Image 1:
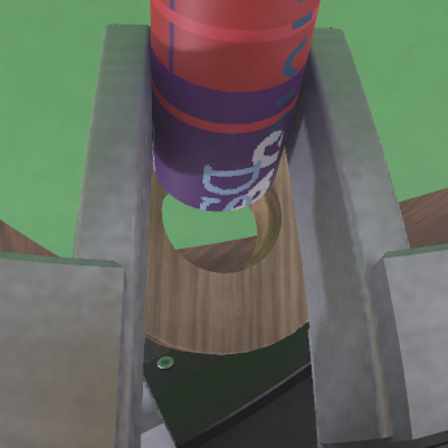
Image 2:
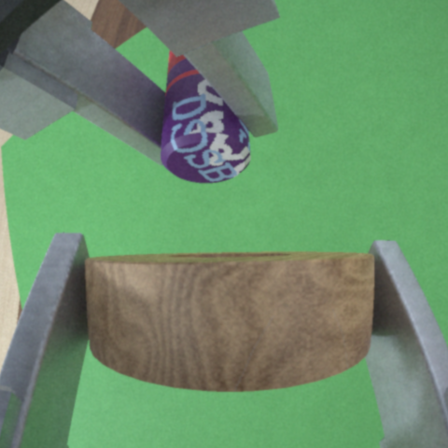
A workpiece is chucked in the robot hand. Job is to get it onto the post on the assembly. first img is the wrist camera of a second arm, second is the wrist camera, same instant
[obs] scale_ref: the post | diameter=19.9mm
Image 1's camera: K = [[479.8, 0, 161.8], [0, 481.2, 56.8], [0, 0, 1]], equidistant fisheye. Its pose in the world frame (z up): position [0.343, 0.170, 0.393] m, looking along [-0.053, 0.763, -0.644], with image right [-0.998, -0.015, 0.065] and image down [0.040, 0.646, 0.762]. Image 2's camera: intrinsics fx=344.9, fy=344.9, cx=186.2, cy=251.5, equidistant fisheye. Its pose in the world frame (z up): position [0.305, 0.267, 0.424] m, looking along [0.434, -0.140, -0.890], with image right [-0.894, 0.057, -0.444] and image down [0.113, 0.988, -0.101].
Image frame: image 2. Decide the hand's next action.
Swing the workpiece's back end 19° nearer to the camera, pivoting on its leading end. Shift the workpiece 4.9 mm to the left. Then guide it straight on.
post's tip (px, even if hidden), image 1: [214, 164]
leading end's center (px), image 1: [223, 212]
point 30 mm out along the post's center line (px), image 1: [202, 251]
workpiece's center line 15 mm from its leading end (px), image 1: [207, 229]
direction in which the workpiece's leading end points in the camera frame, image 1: [0.13, -0.55, -0.83]
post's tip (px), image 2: [205, 164]
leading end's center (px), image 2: [229, 255]
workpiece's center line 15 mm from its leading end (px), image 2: [230, 328]
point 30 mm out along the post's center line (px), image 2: [204, 302]
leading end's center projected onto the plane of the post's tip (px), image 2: [227, 168]
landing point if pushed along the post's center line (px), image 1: [235, 147]
